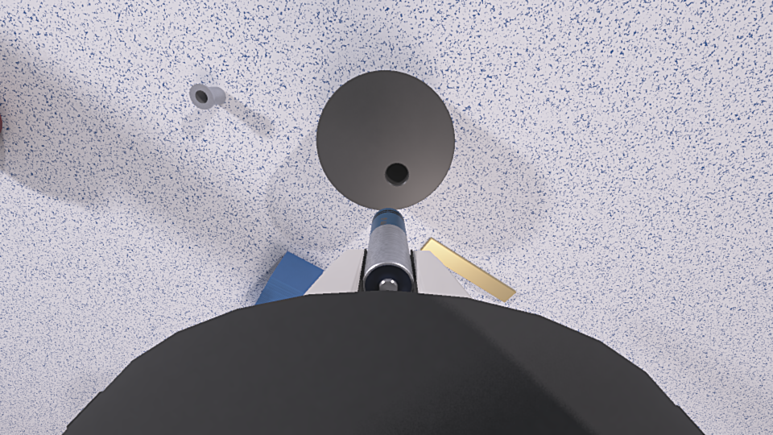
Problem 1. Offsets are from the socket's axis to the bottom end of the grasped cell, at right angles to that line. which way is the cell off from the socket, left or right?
left
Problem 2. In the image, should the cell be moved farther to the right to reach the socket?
Yes
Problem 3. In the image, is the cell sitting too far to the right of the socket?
No
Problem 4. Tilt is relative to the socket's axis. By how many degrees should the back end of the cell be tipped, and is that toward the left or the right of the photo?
1.7°, toward the left.
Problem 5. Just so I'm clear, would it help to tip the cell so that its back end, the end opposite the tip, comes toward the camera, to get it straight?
No
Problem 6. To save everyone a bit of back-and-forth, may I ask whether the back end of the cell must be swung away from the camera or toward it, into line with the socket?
Away
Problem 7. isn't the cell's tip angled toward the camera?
no
